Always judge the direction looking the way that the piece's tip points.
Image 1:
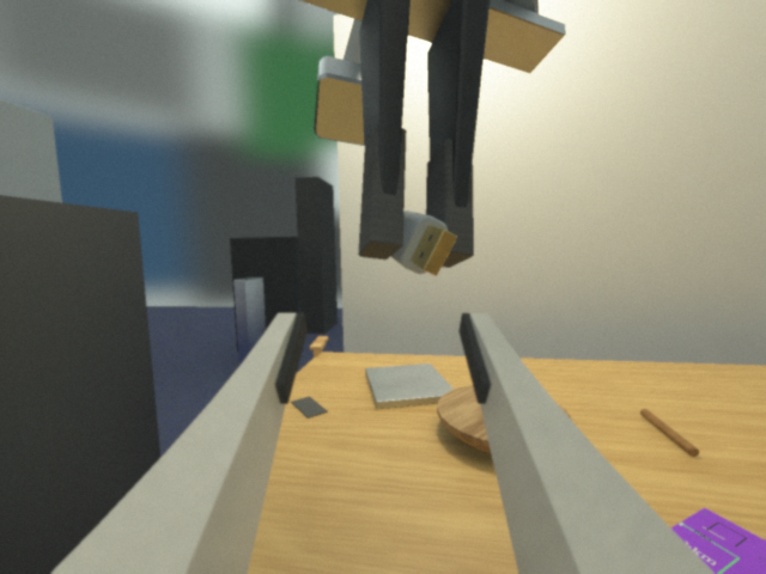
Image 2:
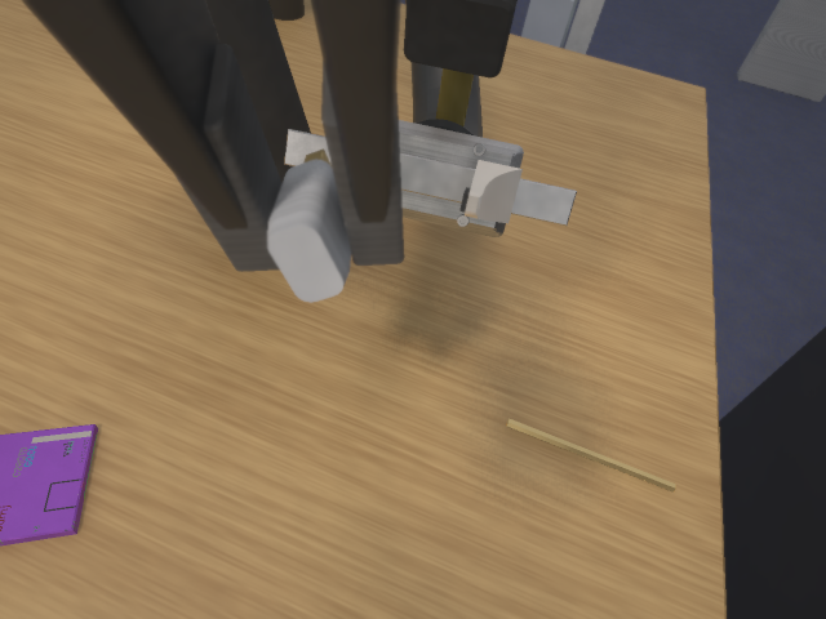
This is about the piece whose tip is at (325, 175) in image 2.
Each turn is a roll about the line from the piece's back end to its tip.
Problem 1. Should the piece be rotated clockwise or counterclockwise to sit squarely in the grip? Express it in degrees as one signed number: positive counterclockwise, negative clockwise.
-17
